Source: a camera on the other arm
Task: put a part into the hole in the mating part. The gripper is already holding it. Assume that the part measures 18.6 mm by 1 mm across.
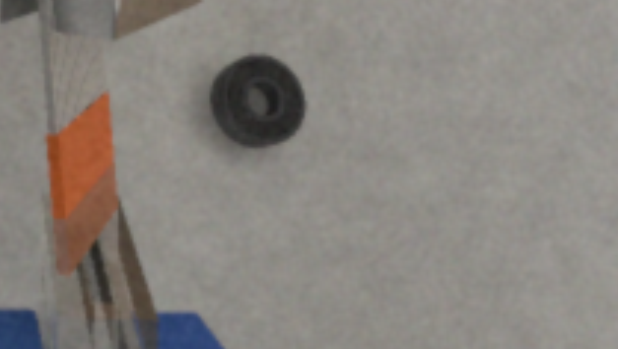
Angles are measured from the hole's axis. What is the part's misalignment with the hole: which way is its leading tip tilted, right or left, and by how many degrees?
Right, 6 degrees

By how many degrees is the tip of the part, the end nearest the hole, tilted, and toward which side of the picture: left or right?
6° to the right

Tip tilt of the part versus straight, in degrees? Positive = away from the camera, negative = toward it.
-5°

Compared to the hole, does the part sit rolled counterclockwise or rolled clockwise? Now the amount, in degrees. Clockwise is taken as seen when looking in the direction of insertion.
clockwise, 17°
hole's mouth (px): (92, 249)
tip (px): (90, 238)
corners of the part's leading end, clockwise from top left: (107, 206), (118, 207), (70, 275), (57, 275)
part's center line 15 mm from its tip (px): (74, 48)
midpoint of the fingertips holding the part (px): (76, 8)
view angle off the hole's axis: 69°

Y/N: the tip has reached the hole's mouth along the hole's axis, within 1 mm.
yes
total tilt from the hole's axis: 8°
